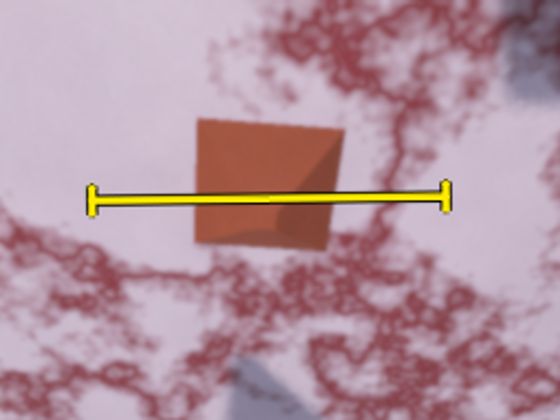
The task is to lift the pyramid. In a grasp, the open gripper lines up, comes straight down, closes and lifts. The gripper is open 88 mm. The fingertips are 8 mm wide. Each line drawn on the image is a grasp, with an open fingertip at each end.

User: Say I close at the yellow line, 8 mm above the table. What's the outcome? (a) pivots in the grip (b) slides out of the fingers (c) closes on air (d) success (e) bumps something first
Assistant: b
